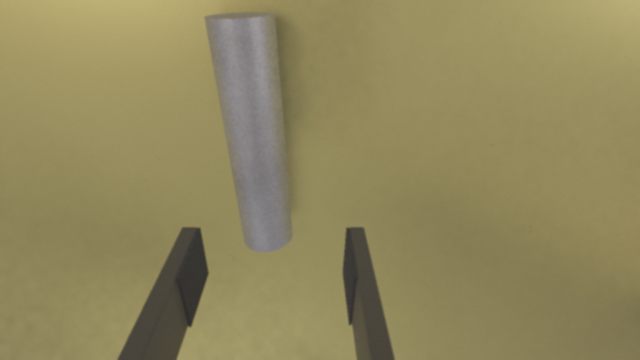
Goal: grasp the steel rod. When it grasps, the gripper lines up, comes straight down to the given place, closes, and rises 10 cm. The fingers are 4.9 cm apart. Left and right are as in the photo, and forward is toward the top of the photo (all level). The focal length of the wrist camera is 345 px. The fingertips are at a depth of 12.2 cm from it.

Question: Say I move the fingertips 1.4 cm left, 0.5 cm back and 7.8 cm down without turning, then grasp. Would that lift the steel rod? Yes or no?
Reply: Yes

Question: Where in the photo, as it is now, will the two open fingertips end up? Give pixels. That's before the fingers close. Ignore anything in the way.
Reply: [217, 161] and [305, 162]

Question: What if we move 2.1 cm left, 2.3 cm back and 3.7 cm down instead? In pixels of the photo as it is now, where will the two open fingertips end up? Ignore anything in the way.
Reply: [187, 235] and [291, 235]

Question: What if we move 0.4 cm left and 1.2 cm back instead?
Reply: [198, 275] and [331, 274]
